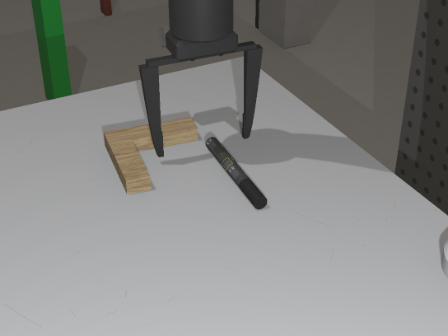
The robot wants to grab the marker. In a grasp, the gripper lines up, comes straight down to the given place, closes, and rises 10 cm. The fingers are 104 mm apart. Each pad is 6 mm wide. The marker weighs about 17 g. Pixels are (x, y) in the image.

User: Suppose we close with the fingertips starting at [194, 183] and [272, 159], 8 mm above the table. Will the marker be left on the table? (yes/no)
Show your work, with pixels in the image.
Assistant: Way in: clear.
The fingers overlap it by 8 mm from their tips.
Width at the pads: 16 mm
Once gripped, the pads press on it about 5° from head-on.
Weight: about 17 g
Center of mass: [234, 171], 0 mm horizontally from the middle of where it's gripped
The pads can hold that.
Answer: no
